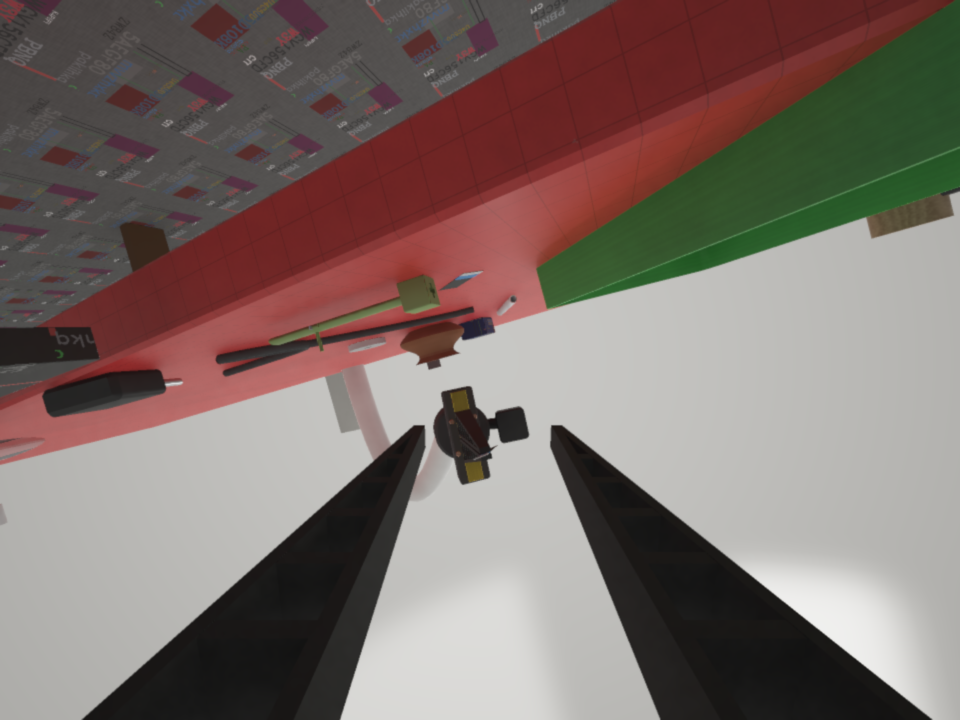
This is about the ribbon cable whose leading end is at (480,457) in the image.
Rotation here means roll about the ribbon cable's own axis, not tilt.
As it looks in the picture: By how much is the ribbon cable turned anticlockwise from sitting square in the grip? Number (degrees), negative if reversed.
12
